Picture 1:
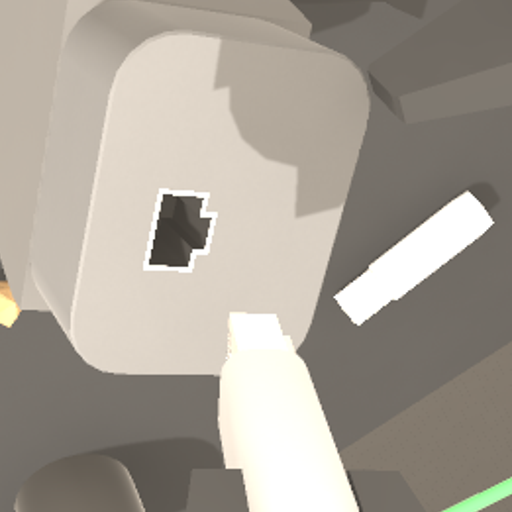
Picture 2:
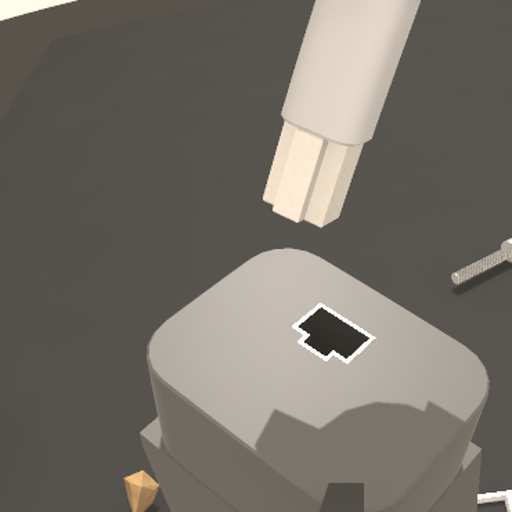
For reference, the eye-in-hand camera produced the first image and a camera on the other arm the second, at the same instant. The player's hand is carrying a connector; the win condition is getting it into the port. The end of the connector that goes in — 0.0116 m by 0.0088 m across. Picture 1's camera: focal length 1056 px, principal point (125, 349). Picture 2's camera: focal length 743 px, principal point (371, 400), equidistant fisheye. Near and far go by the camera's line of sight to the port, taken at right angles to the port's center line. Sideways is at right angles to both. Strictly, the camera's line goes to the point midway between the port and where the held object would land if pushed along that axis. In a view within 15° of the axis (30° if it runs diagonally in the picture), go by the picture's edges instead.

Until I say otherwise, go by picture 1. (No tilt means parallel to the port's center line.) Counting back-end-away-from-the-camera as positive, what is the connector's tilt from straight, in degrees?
-16 degrees

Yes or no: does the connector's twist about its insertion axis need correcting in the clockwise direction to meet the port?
Yes

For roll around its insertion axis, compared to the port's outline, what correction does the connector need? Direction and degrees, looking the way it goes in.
Clockwise 10°

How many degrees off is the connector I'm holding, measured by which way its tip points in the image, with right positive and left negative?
11°

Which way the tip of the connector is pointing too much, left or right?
It points too much to the right.

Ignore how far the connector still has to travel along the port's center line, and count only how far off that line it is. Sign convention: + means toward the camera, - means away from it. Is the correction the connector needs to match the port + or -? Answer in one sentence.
The correction is +.

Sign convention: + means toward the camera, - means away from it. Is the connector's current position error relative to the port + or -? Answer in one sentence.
The error is -.
